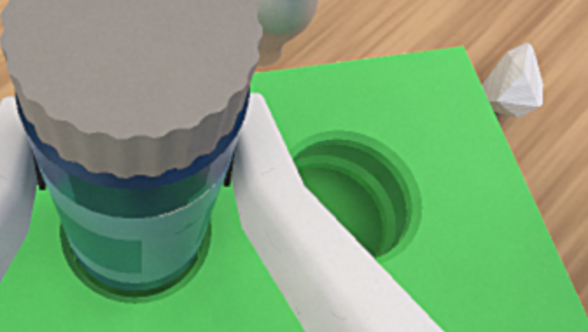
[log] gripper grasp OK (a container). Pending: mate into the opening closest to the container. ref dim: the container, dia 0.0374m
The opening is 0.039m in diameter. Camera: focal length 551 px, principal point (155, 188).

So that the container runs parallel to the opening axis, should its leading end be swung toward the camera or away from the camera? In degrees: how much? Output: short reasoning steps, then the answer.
If it were straight, the container would be seen about 18° from end-on
It's seen about 19° from end-on
Its upper end leans 19 - 18 = 1° away from the camera, so its leading end points toward the camera
Answer: Away, 1°
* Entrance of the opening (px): (136, 227)
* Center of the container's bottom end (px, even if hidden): (136, 225)
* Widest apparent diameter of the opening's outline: 137 px
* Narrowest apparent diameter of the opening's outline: 130 px
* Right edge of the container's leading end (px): (195, 224)
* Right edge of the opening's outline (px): (204, 226)
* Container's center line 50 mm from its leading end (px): (134, 145)
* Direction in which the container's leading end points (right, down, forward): [-0.03, 0.38, 0.92]
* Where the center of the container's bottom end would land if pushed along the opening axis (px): (136, 227)
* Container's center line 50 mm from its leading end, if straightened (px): (134, 145)
